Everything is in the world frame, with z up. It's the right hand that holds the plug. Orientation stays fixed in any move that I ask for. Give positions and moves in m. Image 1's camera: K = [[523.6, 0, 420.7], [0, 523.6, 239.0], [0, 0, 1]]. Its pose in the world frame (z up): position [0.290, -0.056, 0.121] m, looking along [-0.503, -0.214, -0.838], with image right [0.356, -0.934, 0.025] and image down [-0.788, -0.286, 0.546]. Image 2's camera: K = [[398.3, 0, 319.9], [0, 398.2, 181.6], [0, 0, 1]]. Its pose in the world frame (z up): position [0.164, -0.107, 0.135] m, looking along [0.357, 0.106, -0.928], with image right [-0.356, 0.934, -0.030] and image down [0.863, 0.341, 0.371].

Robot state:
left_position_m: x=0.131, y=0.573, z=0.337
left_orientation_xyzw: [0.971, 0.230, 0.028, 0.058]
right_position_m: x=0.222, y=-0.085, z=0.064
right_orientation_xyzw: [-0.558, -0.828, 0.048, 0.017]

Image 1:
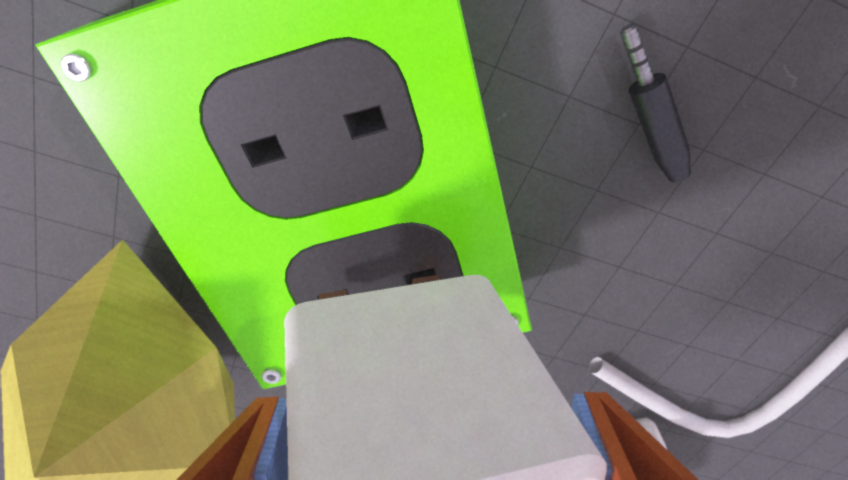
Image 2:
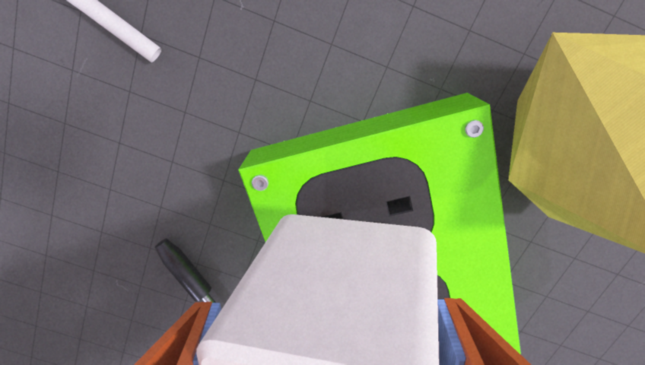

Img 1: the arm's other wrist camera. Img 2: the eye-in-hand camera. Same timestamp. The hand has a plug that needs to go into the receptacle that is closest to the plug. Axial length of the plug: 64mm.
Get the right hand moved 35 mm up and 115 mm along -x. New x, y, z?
x=0.107, y=-0.085, z=0.099
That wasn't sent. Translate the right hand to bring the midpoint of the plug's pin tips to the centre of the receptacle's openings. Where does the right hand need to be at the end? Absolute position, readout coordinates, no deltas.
x=0.219, y=-0.085, z=0.061
